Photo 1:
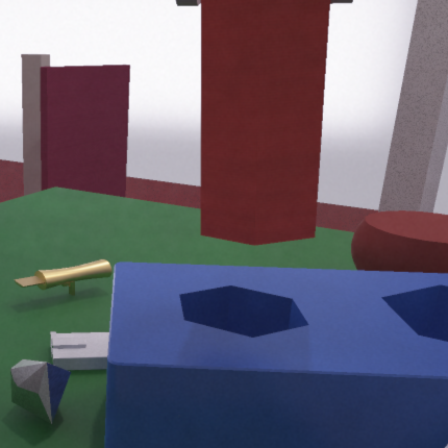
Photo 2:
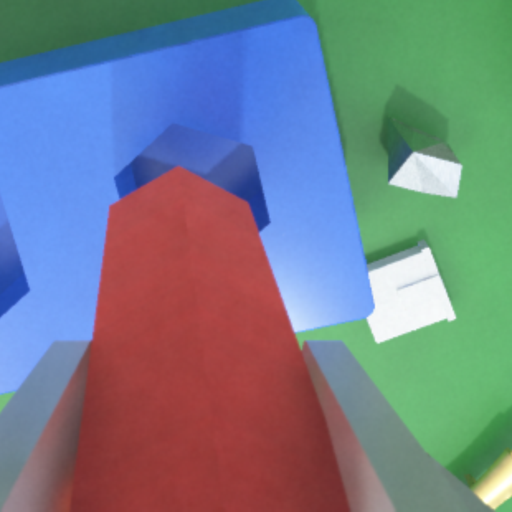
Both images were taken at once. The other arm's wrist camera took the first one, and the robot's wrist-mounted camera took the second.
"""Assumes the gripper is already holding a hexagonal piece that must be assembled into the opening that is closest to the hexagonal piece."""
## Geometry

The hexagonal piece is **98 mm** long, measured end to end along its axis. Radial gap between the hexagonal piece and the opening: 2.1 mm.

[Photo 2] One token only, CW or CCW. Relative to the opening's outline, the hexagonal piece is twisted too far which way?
CW
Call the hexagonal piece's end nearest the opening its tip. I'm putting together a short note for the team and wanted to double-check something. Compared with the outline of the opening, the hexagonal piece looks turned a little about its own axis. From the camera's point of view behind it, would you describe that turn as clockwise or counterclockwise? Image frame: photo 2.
Clockwise
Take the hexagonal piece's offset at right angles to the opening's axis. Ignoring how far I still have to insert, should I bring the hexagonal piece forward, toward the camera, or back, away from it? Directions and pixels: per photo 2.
I should bring it forward.
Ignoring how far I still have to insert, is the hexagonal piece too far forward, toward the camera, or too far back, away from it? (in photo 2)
It's too far back.
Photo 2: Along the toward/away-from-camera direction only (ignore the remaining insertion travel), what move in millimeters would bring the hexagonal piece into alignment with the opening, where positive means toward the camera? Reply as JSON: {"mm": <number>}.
{"mm": 1}
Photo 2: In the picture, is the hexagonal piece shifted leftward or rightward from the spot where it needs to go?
It's shifted leftward.
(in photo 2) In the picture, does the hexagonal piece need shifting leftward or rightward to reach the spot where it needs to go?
It needs shifting rightward.
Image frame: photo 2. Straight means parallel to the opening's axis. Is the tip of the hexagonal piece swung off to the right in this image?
No.
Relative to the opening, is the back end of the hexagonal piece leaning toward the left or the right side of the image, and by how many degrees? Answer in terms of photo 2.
Toward the right side, 4.4 degrees
